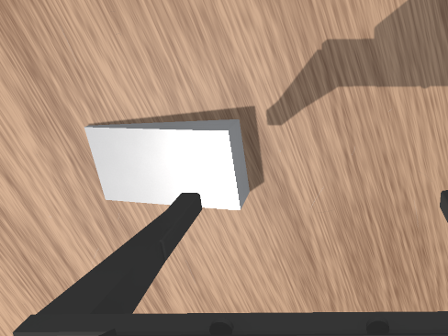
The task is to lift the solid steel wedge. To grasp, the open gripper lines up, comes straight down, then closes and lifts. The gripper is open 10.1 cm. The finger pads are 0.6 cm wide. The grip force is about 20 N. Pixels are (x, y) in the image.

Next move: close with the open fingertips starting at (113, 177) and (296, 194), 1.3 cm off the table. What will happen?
It slips out of the fingers as they lift.
